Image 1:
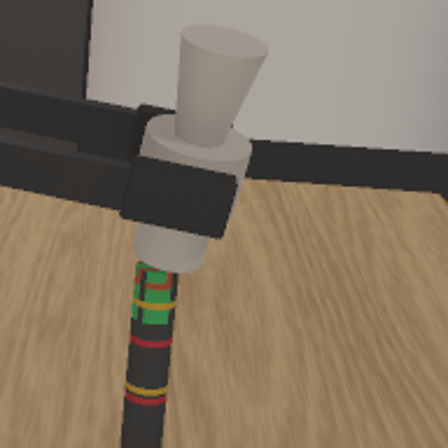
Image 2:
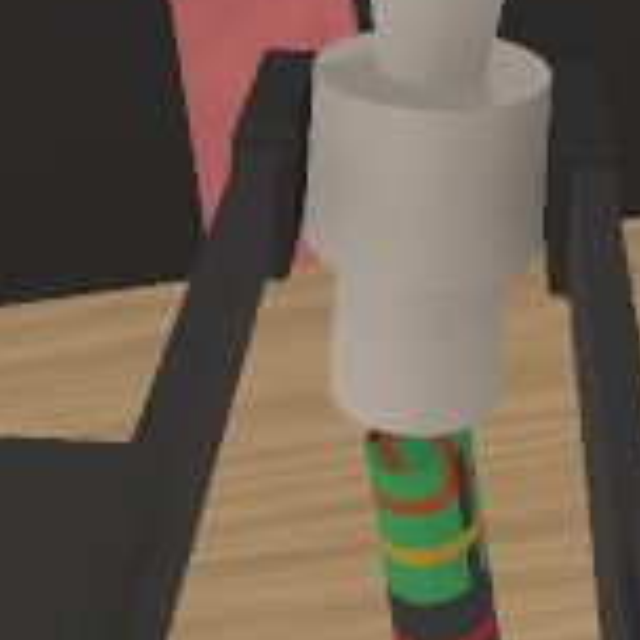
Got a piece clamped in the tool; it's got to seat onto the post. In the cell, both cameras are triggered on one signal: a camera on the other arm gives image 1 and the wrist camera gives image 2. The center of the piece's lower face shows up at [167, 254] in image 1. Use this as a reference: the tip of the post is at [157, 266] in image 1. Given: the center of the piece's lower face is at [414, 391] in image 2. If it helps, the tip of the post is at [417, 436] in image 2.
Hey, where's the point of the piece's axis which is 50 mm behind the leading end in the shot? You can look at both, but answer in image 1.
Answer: [223, 45]
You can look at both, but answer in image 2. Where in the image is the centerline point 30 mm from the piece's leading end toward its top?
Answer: [433, 59]
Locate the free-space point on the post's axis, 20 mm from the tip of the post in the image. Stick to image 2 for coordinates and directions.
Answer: [387, 227]
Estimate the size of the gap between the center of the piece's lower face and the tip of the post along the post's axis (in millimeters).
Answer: 3.0 mm
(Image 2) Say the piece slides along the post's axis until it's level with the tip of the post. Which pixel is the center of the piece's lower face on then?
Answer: [419, 422]
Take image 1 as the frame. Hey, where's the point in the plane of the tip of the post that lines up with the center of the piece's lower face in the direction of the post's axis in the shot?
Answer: [166, 267]
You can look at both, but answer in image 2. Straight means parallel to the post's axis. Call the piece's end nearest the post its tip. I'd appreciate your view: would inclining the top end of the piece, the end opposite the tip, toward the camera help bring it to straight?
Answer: Yes
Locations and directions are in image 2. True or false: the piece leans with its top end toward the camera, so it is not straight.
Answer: False
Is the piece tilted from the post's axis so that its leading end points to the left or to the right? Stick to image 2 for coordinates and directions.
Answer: left
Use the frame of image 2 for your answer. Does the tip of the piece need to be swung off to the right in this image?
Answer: Yes.
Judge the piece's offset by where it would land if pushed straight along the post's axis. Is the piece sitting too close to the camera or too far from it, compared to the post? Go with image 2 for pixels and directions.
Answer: Too far
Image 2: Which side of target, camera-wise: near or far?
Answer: Far.
